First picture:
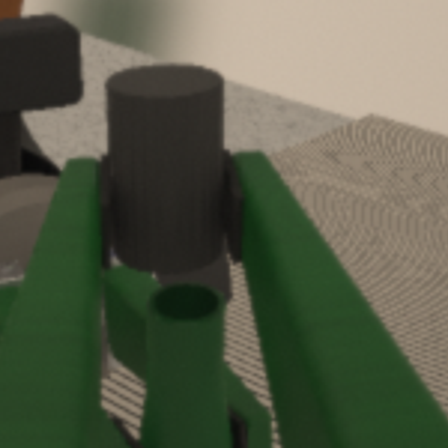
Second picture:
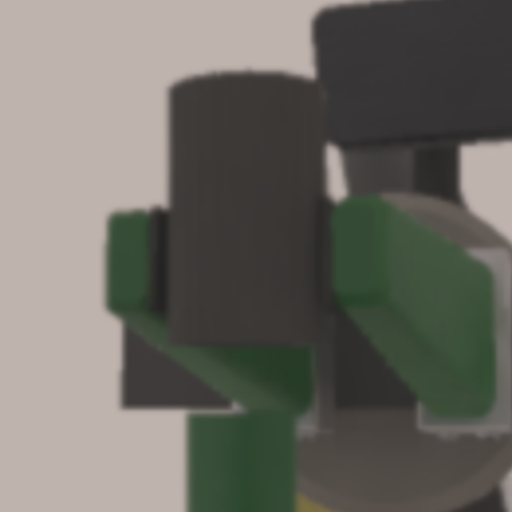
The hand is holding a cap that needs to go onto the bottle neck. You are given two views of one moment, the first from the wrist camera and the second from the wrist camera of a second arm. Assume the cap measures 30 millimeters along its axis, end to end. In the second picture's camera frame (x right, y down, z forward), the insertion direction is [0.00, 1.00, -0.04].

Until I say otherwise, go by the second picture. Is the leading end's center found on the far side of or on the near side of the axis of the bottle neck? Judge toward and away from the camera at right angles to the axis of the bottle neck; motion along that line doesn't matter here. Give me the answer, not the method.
near side

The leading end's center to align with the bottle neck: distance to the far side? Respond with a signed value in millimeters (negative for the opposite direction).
6

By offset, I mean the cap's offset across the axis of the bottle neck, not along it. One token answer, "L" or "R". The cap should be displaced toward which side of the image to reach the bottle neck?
L

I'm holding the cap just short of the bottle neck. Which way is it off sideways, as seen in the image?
Right.

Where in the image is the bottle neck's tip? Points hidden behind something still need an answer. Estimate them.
[241, 411]

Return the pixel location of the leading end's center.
[249, 345]

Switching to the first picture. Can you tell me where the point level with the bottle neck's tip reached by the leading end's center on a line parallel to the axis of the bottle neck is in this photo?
[168, 284]

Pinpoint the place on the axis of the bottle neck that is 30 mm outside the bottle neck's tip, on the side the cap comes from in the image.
[186, 140]

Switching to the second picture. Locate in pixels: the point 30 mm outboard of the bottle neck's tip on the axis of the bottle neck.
[240, 167]

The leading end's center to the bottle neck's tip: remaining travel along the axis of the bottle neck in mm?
8 mm

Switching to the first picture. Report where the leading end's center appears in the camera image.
[168, 247]

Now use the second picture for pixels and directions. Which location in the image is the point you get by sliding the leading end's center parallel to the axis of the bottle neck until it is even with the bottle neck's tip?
[249, 411]

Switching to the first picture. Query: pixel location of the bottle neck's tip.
[186, 301]

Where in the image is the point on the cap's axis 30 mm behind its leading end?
[164, 80]

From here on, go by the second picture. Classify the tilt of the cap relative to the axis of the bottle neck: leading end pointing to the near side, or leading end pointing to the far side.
far side

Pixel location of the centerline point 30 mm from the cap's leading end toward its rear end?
[246, 91]

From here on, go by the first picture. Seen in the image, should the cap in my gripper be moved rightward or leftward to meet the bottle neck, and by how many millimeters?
Rightward, 3 mm
